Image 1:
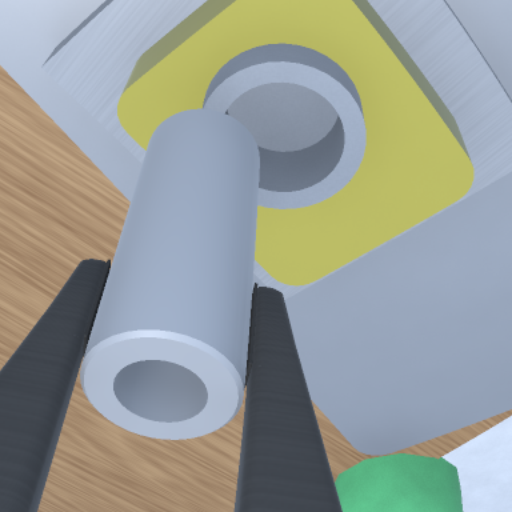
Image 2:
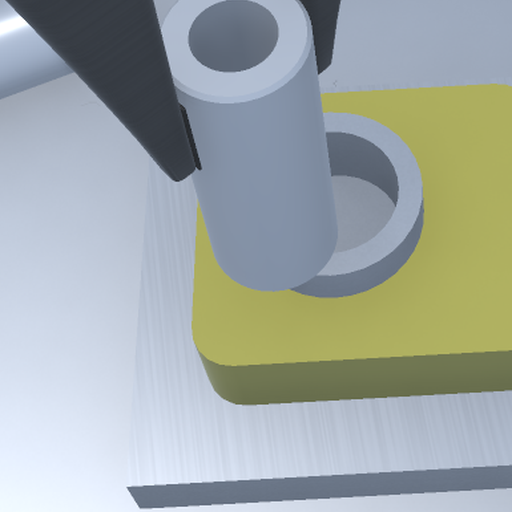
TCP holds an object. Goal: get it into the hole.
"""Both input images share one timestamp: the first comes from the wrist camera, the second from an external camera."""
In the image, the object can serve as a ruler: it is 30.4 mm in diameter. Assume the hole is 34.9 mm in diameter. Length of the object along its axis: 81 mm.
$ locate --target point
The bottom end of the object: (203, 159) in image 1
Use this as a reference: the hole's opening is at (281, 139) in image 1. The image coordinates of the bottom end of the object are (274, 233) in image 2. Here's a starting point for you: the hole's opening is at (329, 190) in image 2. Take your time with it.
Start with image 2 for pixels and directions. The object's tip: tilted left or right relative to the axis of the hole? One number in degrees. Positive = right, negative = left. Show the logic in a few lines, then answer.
Tip at (274, 233)
50 mm back along its center line: (251, 121)
If it were straight, that would be at (248, 124)
The difference has a component of 3.6 px right
At about 4.78 px/mm, that's 3.6 / 4.78 = 0.8 mm
Its tail end leans asin(0.8 / 50) = 1° that way, so its tip points left
Final answer: -1

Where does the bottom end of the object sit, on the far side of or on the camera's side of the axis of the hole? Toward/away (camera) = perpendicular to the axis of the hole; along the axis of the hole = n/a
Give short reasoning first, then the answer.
Image 2: tip at (274, 233), hole at (329, 190)
Image 1: tip at (203, 159), hole at (281, 139)
Let g be the gap along the axis, d the offset away from image 2's camera, and s the offset to the right in image 2
s ≈ -15.3 mm
In image 2 it looks -7.8 mm out along the axis: 0.49 g + 0.87 d + 0.04 s = -7.8
In image 1 it looks 6.1 mm out along the axis: 0.49 g - 0.67 d + 0.56 s = 6.1
Solving: g = 10.5 mm, d = -14.2 mm
Final answer: Camera's side

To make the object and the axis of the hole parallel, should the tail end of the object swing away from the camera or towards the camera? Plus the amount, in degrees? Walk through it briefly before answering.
Tip at (274, 233)
50 mm back along its center line: (251, 121)
If it were straight, that would be at (248, 124)
The difference has a component of 2.2 px away from the camera
At about 3.99 px/mm, that's 2.2 / 3.99 = 0.6 mm
Its tail end leans asin(0.6 / 50) = 1° that way, so its tip points towards the camera
Final answer: 1° towards

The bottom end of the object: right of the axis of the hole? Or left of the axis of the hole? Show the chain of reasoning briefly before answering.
Tip at (274, 233), hole at (329, 190)
Gap along the axis ≈ 10.5 mm
Pushed straight in, it lands at (279, 253)
Its miss has a component of 61.6 px left
Scale that way ≈ 4.04 px/mm
Offset = 61.6 / 4.04 = 15.2 mm
Final answer: Left
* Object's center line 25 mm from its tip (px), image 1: (193, 213)
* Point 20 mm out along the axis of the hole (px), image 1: (280, 178)
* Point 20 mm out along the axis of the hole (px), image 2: (323, 150)
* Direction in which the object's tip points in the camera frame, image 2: [0.02, 0.59, 0.81]
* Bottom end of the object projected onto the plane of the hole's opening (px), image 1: (207, 140)
